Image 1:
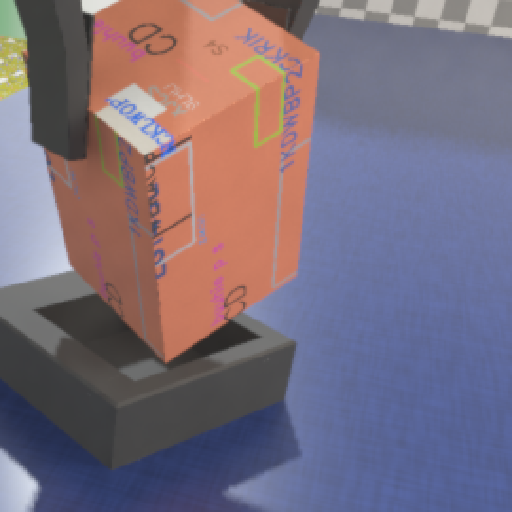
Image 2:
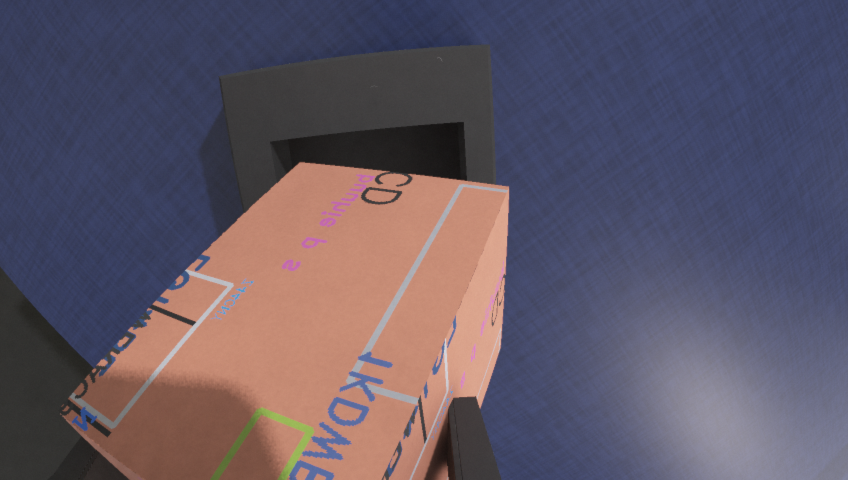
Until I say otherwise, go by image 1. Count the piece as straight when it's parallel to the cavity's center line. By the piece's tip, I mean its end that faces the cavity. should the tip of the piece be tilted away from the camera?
no

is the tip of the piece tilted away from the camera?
yes

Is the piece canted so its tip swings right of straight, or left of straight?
Right

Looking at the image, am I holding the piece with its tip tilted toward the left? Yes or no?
No

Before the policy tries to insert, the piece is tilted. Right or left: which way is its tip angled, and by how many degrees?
Right, 8 degrees

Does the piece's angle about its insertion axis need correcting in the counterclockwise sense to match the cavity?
Yes.

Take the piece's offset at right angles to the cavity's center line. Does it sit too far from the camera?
Yes.

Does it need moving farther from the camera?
No.

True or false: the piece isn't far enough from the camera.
False

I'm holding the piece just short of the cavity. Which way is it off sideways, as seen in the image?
Right.

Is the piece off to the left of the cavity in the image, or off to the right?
It's off to the right.
